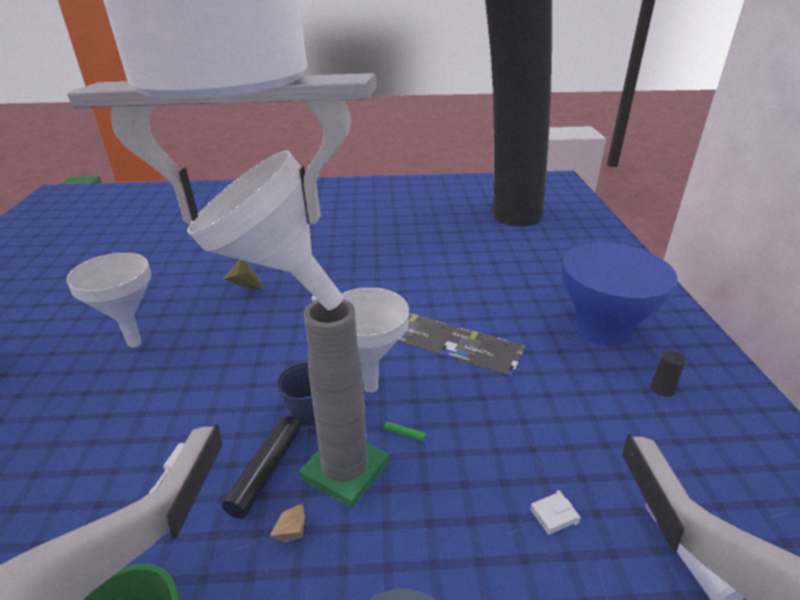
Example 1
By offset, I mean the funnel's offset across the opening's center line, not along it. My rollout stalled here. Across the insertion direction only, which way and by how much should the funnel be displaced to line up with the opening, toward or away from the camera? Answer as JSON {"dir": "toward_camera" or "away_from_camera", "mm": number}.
{"dir": "toward_camera", "mm": 1.7}

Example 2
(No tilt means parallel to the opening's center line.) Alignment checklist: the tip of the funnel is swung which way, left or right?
right

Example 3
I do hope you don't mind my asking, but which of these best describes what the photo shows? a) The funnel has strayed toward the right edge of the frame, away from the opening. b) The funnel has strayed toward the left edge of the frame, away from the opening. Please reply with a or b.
a
